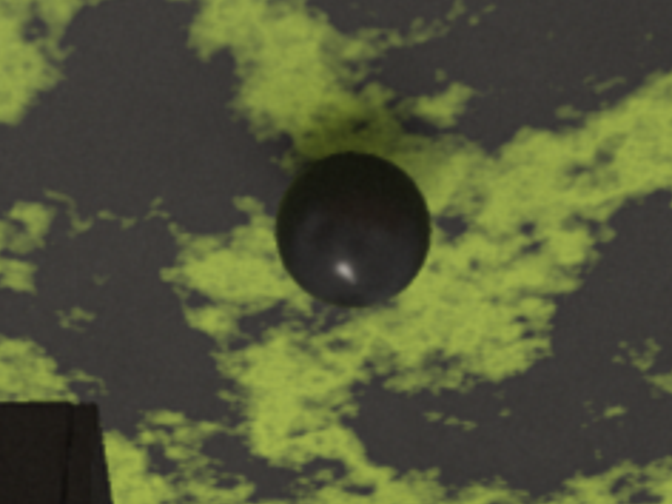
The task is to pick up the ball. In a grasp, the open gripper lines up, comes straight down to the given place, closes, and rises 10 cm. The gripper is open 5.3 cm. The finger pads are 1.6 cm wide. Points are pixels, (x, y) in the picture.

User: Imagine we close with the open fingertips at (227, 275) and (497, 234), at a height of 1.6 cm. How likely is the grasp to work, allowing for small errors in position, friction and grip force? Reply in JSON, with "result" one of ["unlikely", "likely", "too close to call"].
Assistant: {"result": "likely"}
